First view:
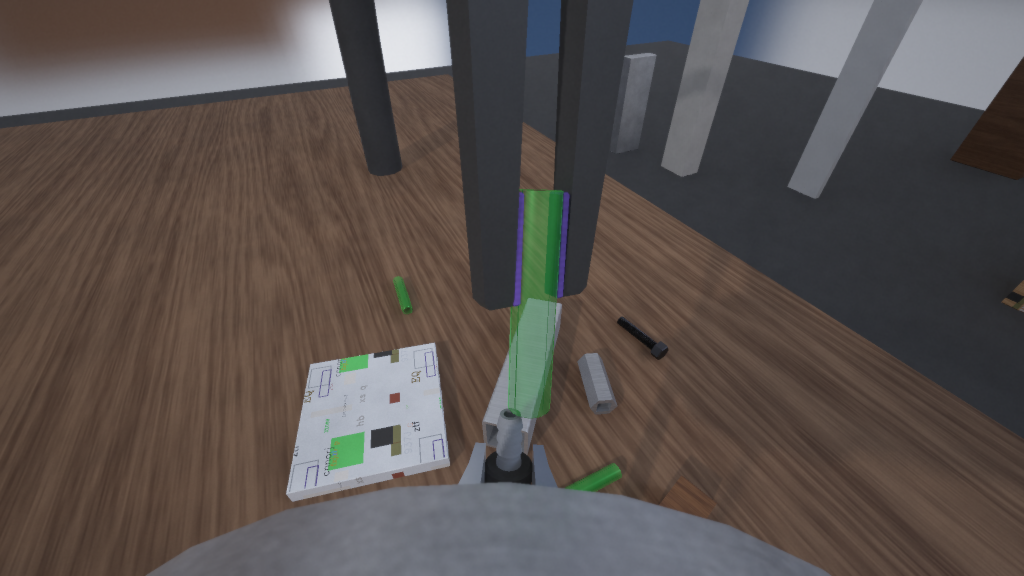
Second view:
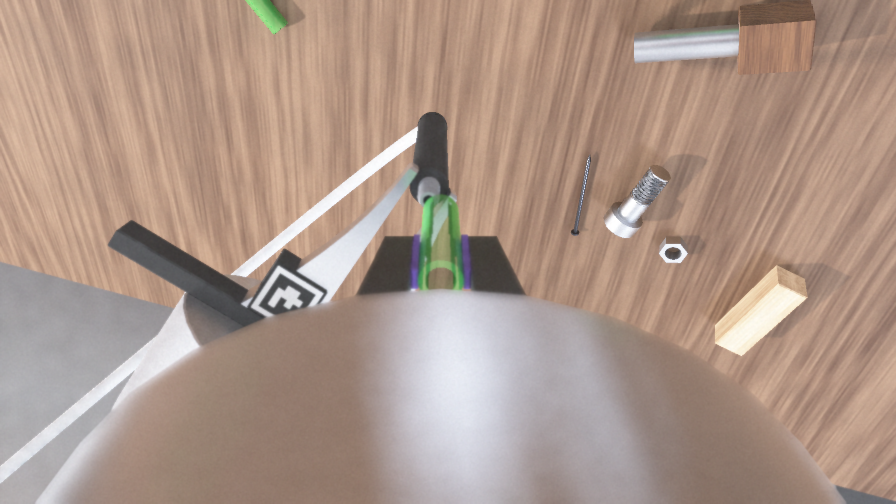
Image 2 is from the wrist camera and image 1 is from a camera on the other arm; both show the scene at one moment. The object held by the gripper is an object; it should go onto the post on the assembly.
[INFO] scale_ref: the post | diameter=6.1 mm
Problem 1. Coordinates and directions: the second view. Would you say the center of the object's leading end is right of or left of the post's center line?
right
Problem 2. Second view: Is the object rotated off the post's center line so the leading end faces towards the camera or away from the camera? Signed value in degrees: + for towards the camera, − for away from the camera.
0
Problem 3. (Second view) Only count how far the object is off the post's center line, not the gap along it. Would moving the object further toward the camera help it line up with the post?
Yes
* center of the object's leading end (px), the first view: (528, 406)
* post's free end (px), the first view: (510, 413)
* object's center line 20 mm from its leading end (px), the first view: (532, 324)
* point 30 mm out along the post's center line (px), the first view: (514, 287)
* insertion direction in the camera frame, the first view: [-0.03, 0.96, 0.27]
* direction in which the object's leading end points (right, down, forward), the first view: [-0.03, 0.96, 0.27]
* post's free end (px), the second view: (428, 200)
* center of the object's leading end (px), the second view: (440, 211)
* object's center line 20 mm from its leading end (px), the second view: (440, 236)
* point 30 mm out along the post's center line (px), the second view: (426, 238)
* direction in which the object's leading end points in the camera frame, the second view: [0.00, -0.37, 0.93]
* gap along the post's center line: 2.0 mm
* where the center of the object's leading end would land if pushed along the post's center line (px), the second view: (440, 209)
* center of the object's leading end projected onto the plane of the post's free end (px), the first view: (528, 414)
